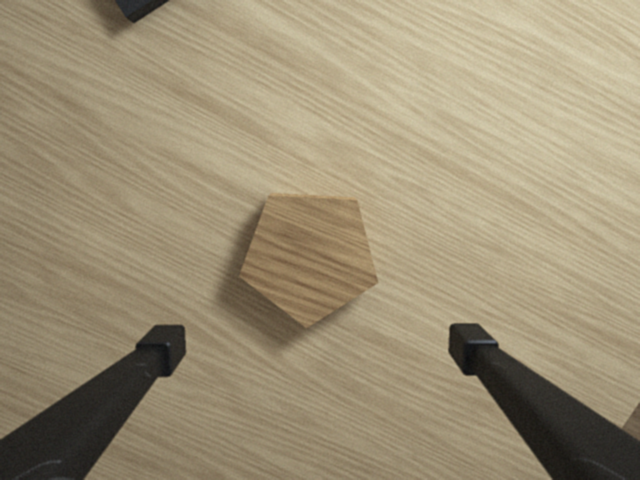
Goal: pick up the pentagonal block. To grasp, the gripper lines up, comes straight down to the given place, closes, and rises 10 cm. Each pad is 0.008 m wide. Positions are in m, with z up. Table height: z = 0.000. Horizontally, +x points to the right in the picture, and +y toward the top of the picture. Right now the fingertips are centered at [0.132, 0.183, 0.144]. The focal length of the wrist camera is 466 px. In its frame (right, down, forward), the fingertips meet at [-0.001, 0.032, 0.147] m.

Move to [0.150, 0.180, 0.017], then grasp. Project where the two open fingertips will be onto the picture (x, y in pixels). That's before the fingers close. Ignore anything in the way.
[276, 263] and [418, 262]

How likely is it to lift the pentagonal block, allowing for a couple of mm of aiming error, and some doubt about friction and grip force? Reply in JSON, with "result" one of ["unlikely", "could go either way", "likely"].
{"result": "unlikely"}

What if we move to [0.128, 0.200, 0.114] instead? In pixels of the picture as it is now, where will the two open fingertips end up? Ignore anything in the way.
[196, 269] and [419, 268]

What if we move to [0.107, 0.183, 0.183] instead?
[33, 403] and [389, 402]

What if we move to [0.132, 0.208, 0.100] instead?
[213, 241] and [420, 240]

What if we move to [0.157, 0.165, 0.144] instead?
[267, 395] and [523, 394]
